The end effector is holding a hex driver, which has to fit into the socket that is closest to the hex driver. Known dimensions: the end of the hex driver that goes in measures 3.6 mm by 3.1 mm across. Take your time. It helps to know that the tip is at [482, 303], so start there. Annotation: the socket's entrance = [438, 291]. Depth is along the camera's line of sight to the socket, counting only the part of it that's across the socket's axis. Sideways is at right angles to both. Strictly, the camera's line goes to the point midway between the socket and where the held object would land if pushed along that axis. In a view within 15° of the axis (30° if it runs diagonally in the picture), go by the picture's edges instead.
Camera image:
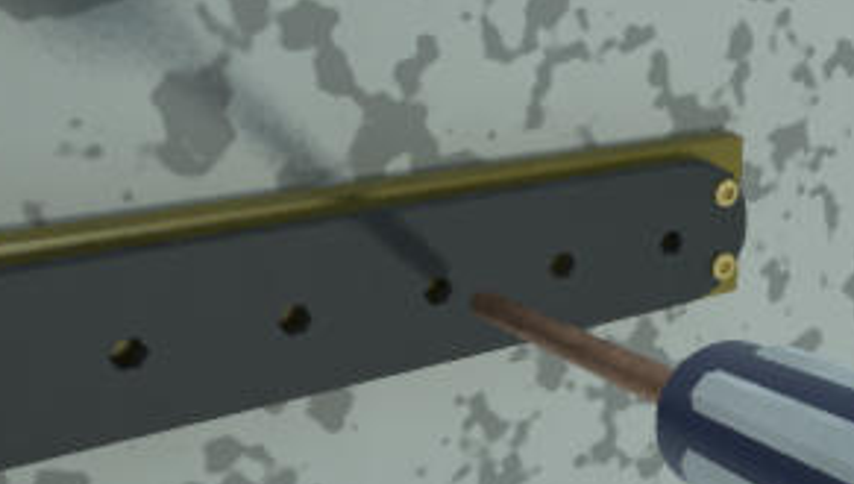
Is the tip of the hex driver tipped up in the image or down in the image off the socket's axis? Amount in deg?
down, 1°
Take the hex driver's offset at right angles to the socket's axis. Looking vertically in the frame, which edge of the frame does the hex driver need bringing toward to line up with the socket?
The bottom edge
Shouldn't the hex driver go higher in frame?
No
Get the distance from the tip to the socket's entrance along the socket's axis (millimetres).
10.2 mm
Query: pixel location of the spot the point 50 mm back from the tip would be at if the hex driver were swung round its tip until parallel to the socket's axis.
[720, 440]
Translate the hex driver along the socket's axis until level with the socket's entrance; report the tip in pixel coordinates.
[444, 281]
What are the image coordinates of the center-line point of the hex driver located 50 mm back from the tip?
[598, 356]
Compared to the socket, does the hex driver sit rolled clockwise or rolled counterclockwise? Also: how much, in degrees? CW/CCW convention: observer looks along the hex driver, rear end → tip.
Hard to tell from this view: somewhere between 11° clockwise and 19° counterclockwise. A closer look or another angle would help.
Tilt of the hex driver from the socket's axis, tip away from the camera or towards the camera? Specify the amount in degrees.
away, 21°
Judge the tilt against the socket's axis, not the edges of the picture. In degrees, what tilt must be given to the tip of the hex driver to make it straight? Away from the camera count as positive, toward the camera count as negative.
-21°
